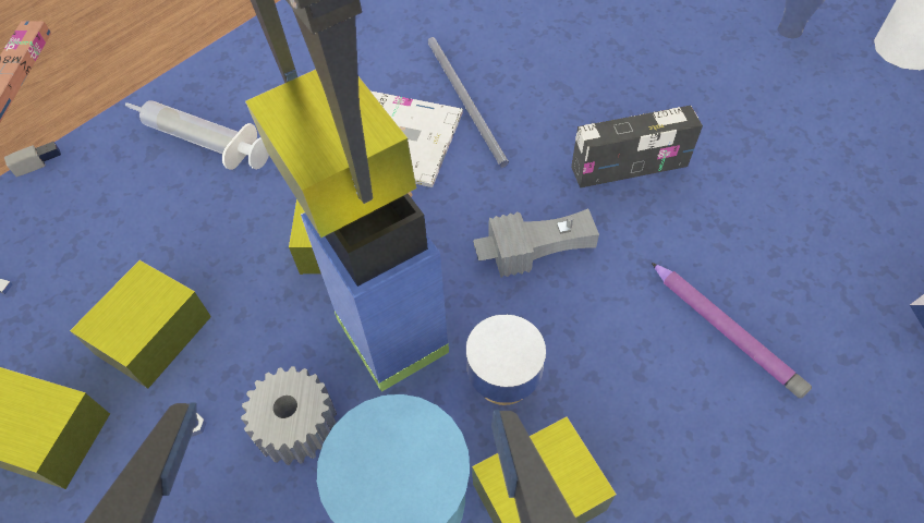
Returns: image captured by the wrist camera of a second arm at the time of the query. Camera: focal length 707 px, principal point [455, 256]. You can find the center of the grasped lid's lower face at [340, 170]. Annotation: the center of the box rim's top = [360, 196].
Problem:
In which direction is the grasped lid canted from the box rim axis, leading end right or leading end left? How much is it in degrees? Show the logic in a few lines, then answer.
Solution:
Leading end at [340, 170]
20 mm back along its center line: [329, 135]
If it were straight, that would be at [331, 134]
The difference has a component of 2.1 px left
At about 2.72 px/mm, that's 2.1 / 2.72 = 0.8 mm
Its back end leans asin(0.8 / 20) = 2° that way, so its leading end points right
=> 2 deg right
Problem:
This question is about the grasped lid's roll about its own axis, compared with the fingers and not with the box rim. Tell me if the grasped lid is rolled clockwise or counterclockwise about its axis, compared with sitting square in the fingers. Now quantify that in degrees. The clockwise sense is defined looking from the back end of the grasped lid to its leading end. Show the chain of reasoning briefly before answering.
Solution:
Across its leading end, its midline runs from [293, 193] to [385, 147]
Square in the fingers, that would run from [293, 193] to [385, 147]
So it's rolled about 0°
=> 0 deg
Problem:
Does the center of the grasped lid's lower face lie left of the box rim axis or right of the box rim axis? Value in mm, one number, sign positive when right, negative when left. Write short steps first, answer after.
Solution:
Leading end at [340, 170], box rim at [360, 196]
Gap along the axis ≈ 14.9 mm
Pushed straight on, it lands at [346, 193]
Its miss has a component of 13.4 px left
Scale that way ≈ 2.45 px/mm
Offset = 13.4 / 2.45 = 5.5 mm
=> -5.5
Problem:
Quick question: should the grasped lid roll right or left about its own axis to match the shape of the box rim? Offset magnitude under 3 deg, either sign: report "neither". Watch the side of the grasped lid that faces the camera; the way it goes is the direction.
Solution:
neither
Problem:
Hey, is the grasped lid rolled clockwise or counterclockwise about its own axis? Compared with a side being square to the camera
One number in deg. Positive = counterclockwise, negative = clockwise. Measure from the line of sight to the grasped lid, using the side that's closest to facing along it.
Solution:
+13
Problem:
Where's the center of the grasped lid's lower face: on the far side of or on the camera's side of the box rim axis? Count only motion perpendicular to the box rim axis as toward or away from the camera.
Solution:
far side
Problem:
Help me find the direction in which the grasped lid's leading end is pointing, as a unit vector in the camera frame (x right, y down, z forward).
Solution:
[0.07, 0.54, 0.84]
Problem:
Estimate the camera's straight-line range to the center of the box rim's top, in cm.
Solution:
29.4 cm
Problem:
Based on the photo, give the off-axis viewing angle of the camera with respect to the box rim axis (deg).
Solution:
39
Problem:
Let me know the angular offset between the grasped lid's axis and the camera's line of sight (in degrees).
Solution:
42
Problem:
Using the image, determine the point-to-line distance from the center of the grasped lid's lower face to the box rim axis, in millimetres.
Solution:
6.4
